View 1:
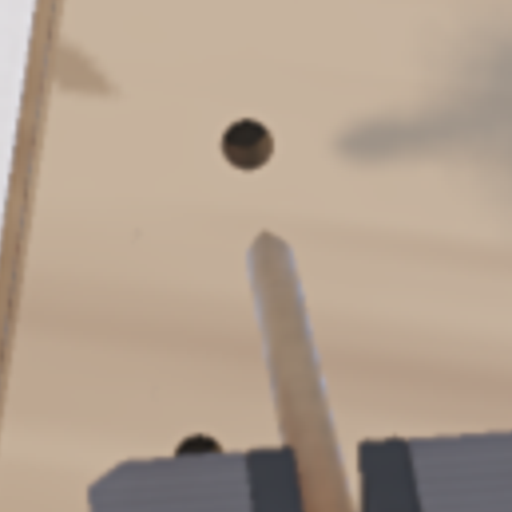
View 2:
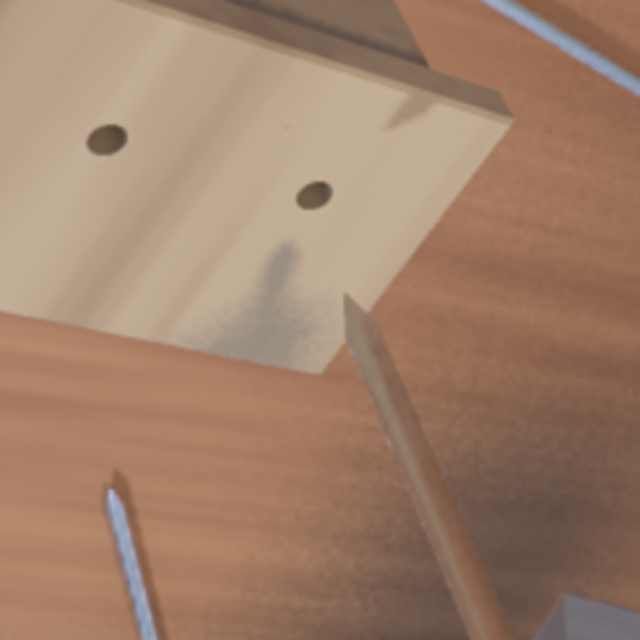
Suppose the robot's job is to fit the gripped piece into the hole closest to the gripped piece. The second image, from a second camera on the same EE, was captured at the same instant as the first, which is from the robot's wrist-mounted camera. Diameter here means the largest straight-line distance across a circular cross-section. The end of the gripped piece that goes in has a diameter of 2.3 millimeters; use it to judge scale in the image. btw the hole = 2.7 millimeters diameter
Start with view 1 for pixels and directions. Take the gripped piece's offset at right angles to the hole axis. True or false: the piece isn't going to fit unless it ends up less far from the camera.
True
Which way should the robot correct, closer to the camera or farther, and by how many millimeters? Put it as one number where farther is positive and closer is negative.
-0.9 mm
